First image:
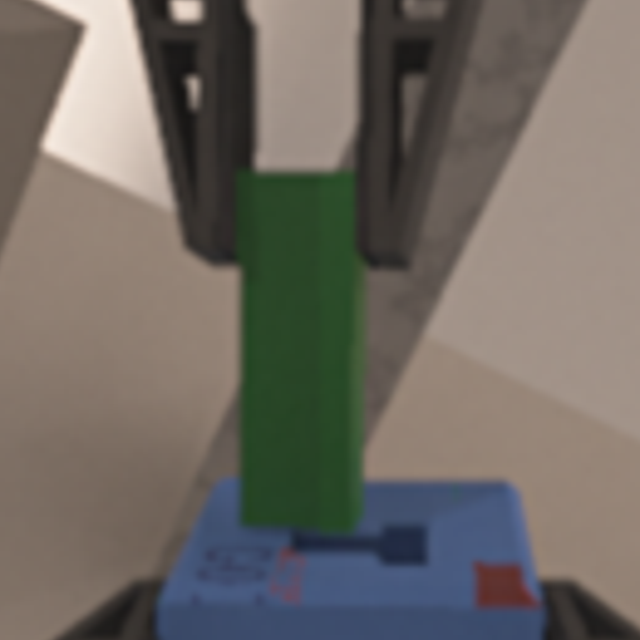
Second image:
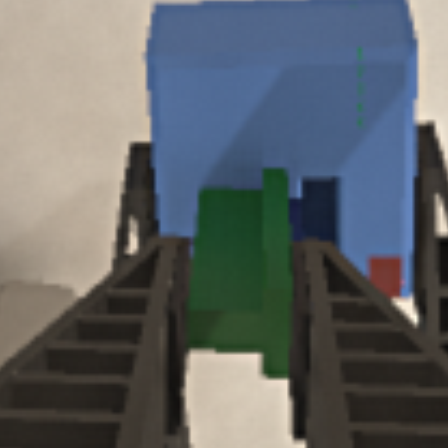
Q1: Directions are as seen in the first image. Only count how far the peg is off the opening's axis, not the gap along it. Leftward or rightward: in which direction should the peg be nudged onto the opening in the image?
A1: Rightward
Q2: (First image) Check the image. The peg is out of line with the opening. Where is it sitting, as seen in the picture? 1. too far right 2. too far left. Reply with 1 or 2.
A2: 2
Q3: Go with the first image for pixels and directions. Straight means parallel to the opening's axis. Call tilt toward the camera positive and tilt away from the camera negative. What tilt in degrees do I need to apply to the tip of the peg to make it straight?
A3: -7°
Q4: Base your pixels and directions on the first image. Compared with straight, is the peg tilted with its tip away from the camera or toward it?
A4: It's tilted with its tip toward the camera.
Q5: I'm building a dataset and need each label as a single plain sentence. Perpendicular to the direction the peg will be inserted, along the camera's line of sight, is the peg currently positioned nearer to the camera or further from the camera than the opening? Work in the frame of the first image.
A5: It is positioned further from the camera.
